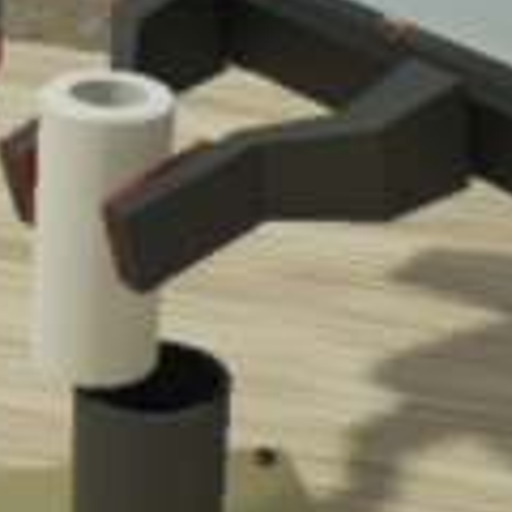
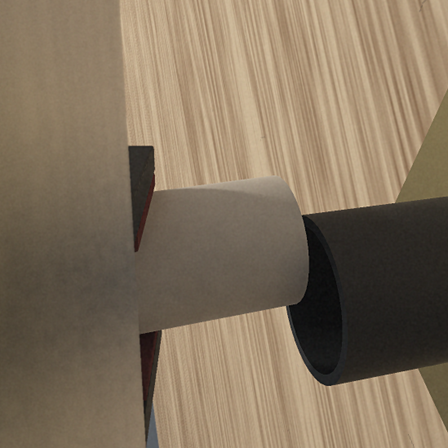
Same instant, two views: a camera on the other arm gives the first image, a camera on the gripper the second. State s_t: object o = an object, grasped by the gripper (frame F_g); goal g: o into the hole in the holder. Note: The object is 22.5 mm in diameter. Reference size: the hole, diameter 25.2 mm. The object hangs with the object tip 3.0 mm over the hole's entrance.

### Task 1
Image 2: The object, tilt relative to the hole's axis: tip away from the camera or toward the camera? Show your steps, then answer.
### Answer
If it were straight, the object would be seen about 71° from end-on
It's seen about 70° from end-on
Its rear end leans 71 - 70 = 1° toward the camera, so its tip points away from the camera
Answer: away
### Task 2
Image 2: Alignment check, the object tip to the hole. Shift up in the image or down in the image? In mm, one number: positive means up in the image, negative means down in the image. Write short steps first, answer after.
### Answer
Tip at (281, 239), hole at (310, 299)
Gap along the axis ≈ 3.0 mm
Pushed straight in, it lands at (297, 237)
Its miss has a component of 63.0 px up in the image
Scale that way ≈ 5.86 px/mm
Offset = 63.0 / 5.86 = 10.8 mm
Answer: -10.8
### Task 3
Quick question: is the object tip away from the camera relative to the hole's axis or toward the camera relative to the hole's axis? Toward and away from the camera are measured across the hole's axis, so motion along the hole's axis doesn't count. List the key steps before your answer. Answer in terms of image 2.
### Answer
Image 2: tip at (281, 239), hole at (310, 299)
Image 1: tip at (93, 355), hole at (152, 377)
Let g be the gap along the axis, d the offset away from image 2's camera, and s the offset downward in image 2
s ≈ -10.7 mm
In image 2 it looks 3.1 mm out along the axis: 0.94 g + 0.34 d + 0.02 s = 3.1
In image 1 it looks 3.6 mm out along the axis: 0.86 g - 0.48 d - 0.16 s = 3.6
Solving: g = 3.0 mm, d = 1.4 mm
Answer: away
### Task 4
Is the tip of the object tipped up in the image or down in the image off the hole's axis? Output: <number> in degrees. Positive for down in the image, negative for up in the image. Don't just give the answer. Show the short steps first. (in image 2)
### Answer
Tip at (281, 239)
20 mm back along its center line: (169, 257)
If it were straight, that would be at (168, 255)
The difference has a component of 2.9 px down in the image
At about 6.06 px/mm, that's 2.9 / 6.06 = 0.5 mm
Its rear end leans asin(0.5 / 20) = 1° that way, so its tip points up in the image
Answer: -1
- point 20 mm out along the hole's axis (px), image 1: (156, 278)
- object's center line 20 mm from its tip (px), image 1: (99, 254)
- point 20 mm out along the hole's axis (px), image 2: (196, 317)
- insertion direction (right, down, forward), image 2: [0.96, -0.10, 0.26]
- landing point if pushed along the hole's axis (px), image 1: (93, 369)
